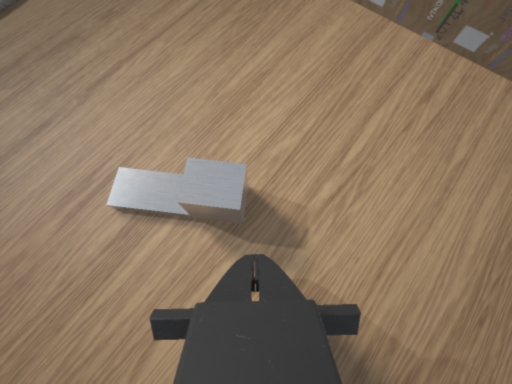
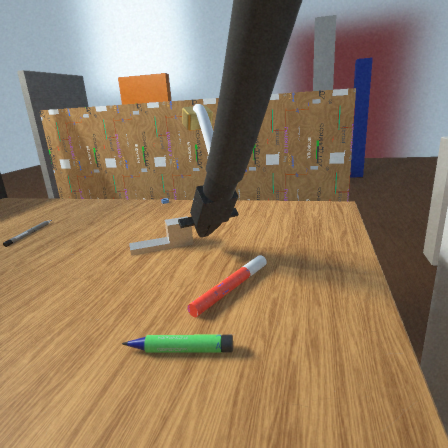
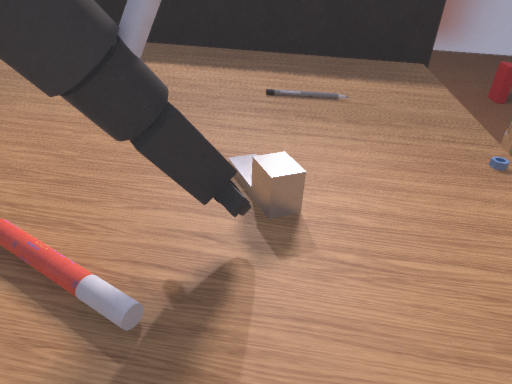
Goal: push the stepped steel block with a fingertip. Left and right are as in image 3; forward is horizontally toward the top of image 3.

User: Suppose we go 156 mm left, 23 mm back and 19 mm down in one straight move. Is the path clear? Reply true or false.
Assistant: false
